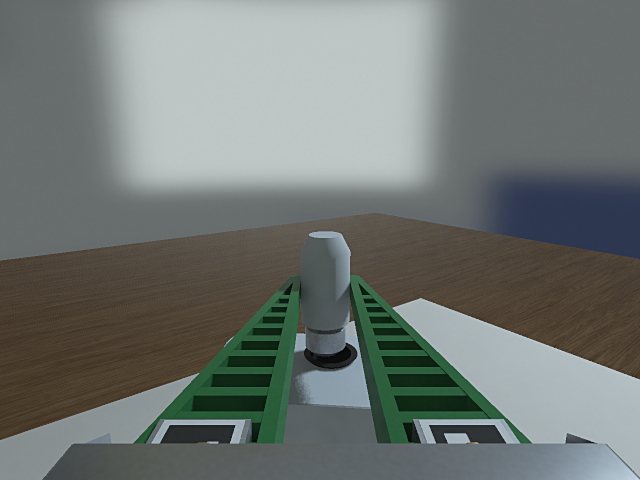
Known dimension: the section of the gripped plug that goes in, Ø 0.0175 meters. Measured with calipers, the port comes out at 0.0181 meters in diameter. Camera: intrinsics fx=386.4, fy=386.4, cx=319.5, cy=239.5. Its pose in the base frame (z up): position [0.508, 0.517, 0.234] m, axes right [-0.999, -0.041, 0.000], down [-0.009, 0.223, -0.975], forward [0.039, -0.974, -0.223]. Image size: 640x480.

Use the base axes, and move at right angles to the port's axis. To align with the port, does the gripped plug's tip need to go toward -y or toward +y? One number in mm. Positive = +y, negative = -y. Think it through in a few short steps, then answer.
Move to the right ≈ 2.3 mm, along [-1.00, -0.02, 0.00]
Move away from the viewer ≈ 0.4 mm, along [0.02, -1.00, 0.00]
y: 2.3 × -0.02 + 0.4 × -1.0 = -0.4 mm
=> -0.4
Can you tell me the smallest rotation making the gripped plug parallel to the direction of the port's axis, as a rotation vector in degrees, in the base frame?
[0, 0, 0]
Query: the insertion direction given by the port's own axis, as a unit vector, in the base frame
[0.00, 0.00, -1.00]
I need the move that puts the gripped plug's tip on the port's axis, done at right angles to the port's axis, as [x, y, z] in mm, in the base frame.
[-2.3, -0.5, 0.0]
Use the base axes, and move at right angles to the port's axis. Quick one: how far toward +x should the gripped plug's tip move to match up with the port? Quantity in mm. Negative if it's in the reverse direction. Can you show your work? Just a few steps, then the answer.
Move to the right ≈ 2.3 mm, along [-1.00, -0.02, 0.00]
Move away from the viewer ≈ 0.4 mm, along [0.02, -1.00, 0.00]
x: 2.3 × -1.0 + 0.4 × 0.02 = -2.3 mm
=> -2.3
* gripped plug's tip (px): [325, 349]
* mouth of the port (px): [330, 352]
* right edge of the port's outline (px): [351, 352]
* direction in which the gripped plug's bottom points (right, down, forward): [0.00, 0.97, 0.22]
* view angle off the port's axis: 61°
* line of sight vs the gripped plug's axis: 61°
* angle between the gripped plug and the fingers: 90°
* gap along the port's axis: 1.8 mm
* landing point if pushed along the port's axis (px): [325, 353]
